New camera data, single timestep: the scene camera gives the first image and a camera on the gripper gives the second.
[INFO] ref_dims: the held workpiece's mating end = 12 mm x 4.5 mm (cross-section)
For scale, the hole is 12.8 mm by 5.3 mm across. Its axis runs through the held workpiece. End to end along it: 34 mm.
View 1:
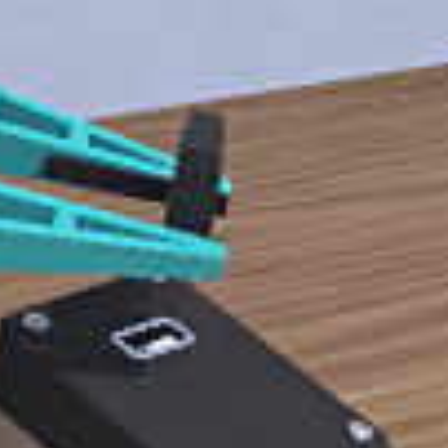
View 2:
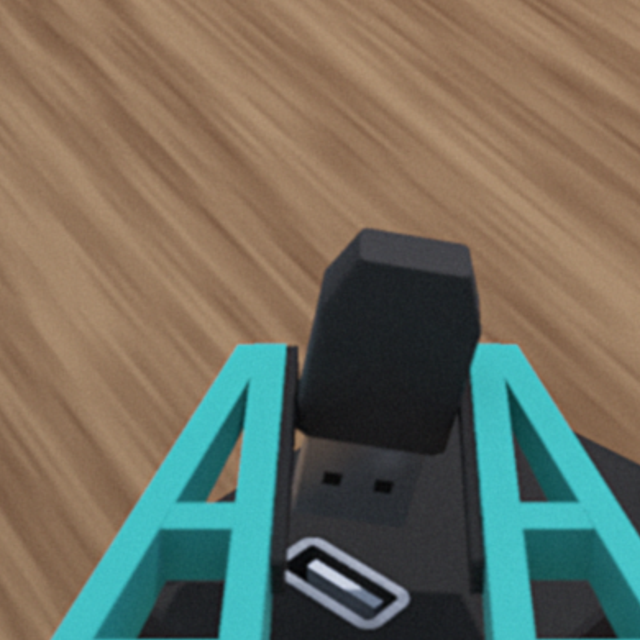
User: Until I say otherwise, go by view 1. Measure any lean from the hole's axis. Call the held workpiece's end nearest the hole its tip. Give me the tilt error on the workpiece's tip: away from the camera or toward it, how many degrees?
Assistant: Away from the camera, 9°
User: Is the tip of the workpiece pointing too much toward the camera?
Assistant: No
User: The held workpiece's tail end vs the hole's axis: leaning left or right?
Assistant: Left
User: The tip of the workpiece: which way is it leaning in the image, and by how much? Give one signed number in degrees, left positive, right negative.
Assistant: -5°
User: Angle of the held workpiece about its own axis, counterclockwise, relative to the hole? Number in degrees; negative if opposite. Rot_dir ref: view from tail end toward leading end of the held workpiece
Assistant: 41
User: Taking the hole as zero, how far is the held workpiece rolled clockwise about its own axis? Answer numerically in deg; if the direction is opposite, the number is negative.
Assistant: -41
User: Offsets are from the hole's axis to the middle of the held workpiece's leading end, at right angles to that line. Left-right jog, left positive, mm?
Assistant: 0.7 mm
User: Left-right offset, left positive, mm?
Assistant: -0.7 mm
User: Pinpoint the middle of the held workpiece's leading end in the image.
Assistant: [173, 291]
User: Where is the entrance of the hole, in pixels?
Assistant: [153, 338]
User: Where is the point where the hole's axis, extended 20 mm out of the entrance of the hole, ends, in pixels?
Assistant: [186, 238]
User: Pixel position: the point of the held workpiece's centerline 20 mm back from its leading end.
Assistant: [192, 197]
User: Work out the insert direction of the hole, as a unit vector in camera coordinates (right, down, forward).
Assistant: [-0.29, 0.89, 0.36]
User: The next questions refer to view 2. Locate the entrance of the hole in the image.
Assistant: [339, 582]
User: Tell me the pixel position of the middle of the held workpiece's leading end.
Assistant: [348, 505]
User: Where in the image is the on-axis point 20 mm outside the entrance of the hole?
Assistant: [346, 431]
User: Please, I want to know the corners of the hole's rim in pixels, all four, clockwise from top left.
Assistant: [279, 566], [312, 543], [400, 597], [368, 623]
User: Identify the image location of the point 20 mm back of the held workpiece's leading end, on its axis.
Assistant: [386, 362]
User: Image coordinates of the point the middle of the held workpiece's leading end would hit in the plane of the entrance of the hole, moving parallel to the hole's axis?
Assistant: [344, 578]
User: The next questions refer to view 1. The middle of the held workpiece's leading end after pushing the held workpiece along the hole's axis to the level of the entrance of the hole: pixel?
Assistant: [156, 340]
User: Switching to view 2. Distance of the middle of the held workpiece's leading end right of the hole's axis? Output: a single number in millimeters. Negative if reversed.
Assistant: 0.5
